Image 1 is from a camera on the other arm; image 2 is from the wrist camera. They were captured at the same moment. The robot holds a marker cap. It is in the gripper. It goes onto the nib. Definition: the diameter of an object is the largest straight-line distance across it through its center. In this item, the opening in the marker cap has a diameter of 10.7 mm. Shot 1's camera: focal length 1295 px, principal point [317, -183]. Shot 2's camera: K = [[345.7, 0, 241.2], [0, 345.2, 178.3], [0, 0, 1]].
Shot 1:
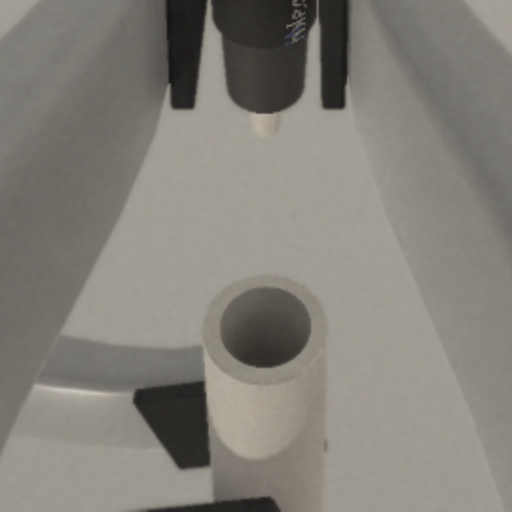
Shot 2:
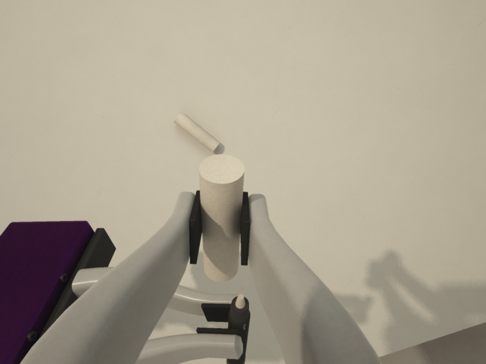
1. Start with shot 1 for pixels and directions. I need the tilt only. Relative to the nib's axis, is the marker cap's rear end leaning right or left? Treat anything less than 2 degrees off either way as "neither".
neither
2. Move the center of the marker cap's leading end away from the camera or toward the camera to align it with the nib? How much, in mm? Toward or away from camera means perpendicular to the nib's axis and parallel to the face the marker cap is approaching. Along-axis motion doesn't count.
away, 9.4 mm
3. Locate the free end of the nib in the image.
[266, 127]
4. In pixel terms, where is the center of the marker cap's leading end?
[265, 326]
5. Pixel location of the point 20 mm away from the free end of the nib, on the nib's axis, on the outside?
[268, 242]
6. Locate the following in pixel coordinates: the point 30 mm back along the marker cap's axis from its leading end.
[268, 467]
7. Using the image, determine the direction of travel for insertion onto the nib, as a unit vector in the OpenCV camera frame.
[0.01, -0.83, -0.56]
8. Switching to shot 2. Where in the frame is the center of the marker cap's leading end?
[221, 267]
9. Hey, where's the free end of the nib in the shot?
[240, 296]
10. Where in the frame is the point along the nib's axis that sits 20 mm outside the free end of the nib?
[242, 273]
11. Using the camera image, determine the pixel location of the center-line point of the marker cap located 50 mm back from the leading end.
[221, 181]
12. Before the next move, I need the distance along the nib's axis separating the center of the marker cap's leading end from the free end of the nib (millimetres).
23.0 mm
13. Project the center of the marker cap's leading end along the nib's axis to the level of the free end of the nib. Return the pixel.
[221, 294]
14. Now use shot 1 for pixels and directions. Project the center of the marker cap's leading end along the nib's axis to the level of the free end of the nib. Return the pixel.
[263, 194]
